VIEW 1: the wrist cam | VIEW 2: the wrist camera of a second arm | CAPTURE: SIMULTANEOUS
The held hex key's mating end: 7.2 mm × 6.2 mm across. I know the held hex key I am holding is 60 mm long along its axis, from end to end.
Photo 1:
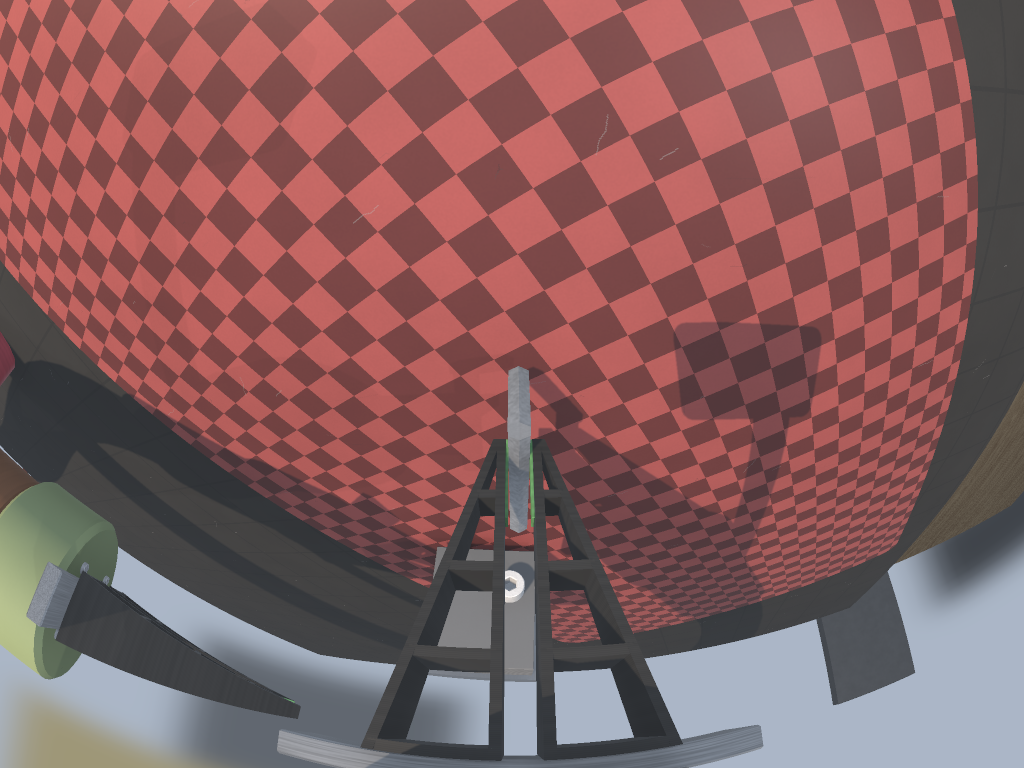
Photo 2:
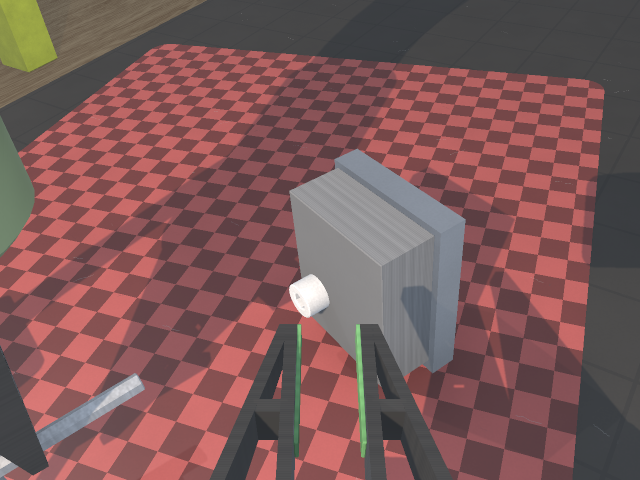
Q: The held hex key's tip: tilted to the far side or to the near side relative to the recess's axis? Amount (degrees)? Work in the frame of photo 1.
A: 3° to the near side
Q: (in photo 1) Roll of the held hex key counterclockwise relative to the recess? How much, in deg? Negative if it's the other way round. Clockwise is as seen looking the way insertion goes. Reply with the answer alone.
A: 2
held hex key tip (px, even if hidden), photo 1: x=518, y=525
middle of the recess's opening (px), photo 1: x=509, y=583
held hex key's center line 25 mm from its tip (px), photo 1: x=518, y=487
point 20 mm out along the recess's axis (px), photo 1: x=509, y=569
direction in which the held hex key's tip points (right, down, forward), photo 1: [0.01, 0.75, 0.66]
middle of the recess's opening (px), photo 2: x=299, y=301
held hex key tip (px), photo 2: x=140, y=380
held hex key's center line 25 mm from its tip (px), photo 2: x=75, y=419
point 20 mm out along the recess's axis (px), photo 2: x=256, y=325
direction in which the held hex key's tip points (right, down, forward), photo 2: [0.80, -0.46, 0.37]
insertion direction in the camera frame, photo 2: [0.81, -0.43, 0.40]
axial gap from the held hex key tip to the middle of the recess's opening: 67.1 mm
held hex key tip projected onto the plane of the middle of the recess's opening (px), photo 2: x=293, y=295
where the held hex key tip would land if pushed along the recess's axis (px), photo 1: x=517, y=584
